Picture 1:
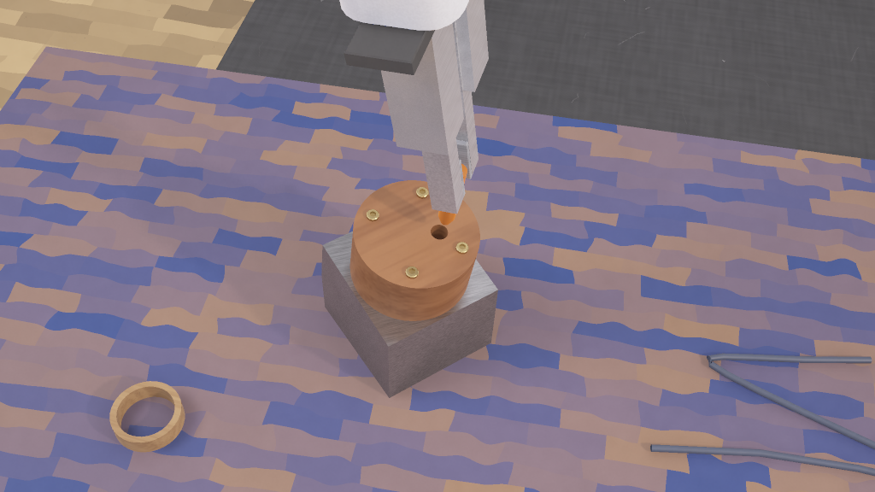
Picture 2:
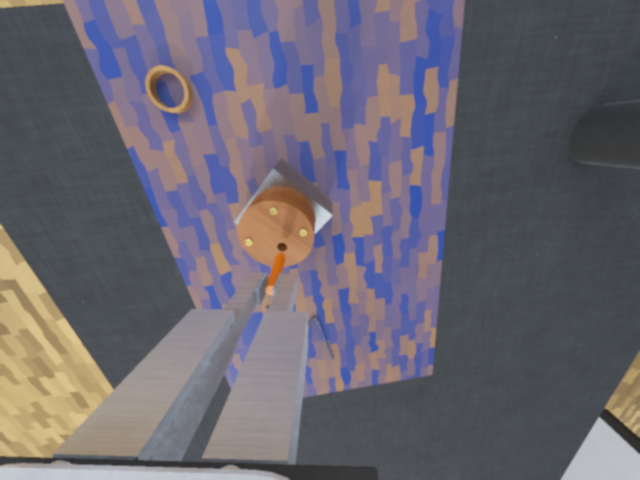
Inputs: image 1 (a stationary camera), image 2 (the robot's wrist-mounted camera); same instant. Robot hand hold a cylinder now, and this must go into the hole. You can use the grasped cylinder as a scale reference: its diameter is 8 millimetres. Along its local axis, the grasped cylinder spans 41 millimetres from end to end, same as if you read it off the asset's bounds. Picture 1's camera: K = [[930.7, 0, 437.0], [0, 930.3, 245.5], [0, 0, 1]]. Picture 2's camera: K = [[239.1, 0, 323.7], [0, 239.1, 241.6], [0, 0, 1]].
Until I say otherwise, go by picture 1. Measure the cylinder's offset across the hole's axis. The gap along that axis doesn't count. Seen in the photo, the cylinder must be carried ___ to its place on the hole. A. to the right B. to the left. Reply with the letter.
B
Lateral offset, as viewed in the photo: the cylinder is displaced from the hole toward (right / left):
Right
